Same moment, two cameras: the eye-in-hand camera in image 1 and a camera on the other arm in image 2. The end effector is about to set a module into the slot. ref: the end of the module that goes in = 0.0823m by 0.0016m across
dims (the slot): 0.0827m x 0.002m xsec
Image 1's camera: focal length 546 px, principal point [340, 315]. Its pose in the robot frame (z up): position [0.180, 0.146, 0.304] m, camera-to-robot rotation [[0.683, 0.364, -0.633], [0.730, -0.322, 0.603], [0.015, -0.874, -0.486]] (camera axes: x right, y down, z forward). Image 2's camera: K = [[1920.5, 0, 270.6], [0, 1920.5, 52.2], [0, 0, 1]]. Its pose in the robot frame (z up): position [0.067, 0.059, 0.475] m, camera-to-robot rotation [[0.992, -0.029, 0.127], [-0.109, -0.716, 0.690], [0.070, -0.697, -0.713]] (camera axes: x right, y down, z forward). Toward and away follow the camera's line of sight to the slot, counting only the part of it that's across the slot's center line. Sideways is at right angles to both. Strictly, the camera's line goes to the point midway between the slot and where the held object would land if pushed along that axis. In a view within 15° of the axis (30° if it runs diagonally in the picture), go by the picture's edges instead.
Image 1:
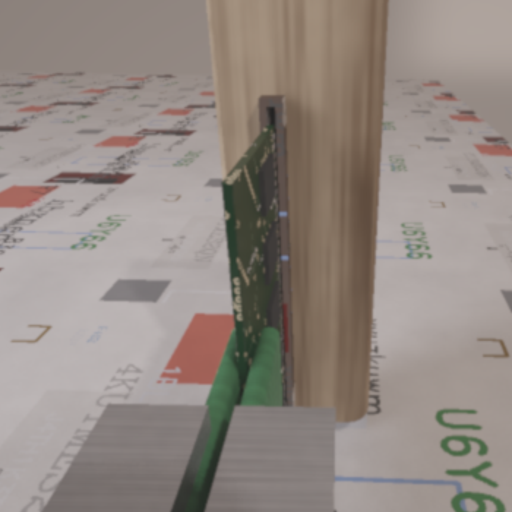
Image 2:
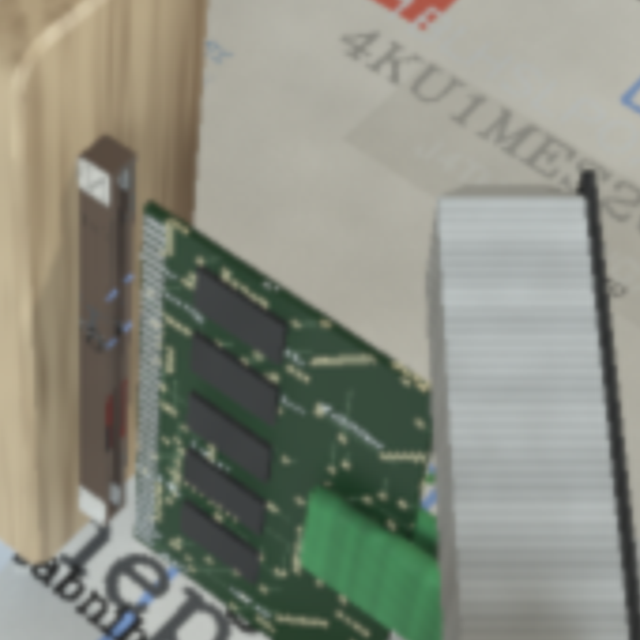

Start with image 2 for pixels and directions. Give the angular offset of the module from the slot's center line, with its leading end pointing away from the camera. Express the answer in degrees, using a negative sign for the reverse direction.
1

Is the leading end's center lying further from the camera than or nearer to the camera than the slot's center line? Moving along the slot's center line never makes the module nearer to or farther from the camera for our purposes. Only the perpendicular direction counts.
Further

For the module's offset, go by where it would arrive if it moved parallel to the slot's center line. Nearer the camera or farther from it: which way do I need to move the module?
Nearer the camera.

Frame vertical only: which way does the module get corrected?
Toward the top
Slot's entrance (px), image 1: [278, 279]
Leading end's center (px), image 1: [278, 297]
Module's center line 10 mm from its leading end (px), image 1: [273, 316]
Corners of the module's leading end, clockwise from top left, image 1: [267, 134], [274, 134], [286, 421], [280, 421]
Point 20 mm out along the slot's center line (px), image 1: [268, 318]
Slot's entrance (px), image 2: [118, 360]
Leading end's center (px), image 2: [140, 385]
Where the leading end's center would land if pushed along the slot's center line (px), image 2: [119, 370]
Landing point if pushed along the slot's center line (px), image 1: [280, 290]

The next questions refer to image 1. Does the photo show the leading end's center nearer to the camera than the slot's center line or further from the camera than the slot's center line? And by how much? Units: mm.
2.8 mm further

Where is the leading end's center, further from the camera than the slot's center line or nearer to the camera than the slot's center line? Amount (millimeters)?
2.8 mm further
